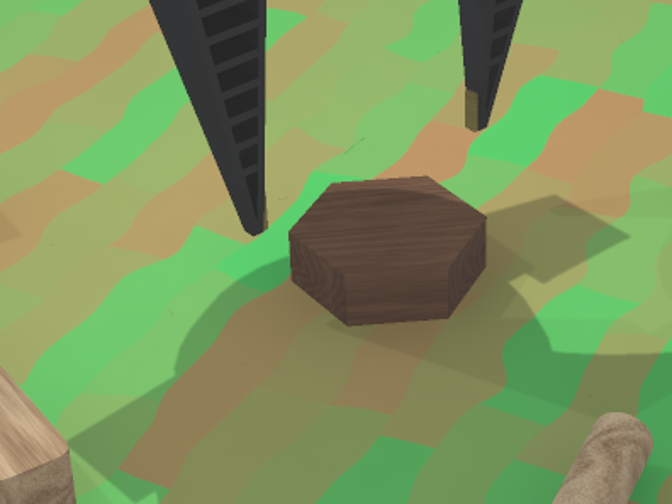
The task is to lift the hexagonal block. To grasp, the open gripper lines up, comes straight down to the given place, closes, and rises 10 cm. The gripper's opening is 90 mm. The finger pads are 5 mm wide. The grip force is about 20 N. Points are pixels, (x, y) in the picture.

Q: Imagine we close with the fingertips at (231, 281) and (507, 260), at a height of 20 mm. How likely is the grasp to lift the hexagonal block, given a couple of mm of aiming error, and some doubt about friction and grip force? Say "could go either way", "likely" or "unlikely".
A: unlikely
